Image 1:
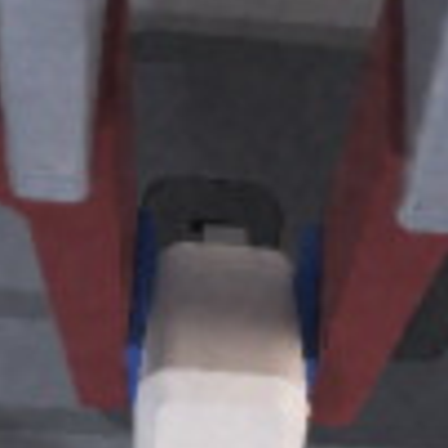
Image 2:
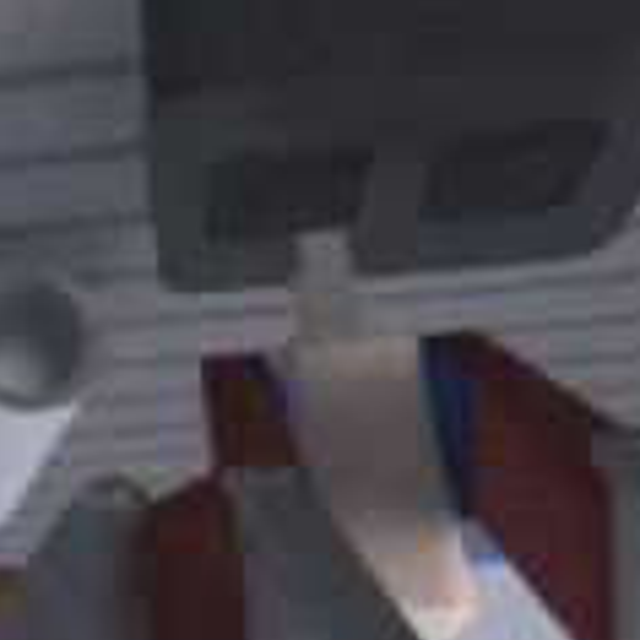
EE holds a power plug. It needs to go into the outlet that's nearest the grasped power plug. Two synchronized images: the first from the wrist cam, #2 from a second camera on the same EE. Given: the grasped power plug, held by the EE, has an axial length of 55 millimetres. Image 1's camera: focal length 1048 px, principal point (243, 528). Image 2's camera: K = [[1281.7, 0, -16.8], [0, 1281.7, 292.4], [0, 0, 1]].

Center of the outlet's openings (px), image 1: (207, 265)
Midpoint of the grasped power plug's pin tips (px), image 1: (221, 269)
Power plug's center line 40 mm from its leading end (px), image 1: (218, 405)
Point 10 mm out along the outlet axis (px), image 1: (205, 289)
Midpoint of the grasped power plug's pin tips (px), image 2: (314, 250)
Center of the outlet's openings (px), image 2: (284, 196)
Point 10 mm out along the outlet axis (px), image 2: (294, 256)
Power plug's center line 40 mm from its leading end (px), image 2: (365, 527)
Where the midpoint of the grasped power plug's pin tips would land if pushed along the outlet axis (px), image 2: (303, 181)
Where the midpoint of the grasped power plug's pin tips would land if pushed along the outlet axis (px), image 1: (223, 242)
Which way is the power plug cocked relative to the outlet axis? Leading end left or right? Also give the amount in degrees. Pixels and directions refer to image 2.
Left, 0.7°
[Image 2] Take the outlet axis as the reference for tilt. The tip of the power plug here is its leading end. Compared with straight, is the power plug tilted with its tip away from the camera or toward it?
It's tilted with its tip toward the camera.
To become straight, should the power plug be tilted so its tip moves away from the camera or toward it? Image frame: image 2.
It should be tilted so its tip moves away from the camera.
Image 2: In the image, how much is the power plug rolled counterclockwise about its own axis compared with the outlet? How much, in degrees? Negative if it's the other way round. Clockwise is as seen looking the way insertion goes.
0.0
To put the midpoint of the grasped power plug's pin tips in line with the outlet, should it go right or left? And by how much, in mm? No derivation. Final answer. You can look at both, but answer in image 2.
Left, 3.0 mm
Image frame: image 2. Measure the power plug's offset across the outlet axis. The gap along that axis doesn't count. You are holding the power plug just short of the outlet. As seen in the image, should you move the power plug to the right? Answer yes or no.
No
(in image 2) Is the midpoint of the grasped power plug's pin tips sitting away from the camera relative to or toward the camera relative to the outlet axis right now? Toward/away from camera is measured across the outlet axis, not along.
Toward
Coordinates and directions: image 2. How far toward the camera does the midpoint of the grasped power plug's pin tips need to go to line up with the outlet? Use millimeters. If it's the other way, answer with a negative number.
-3.7
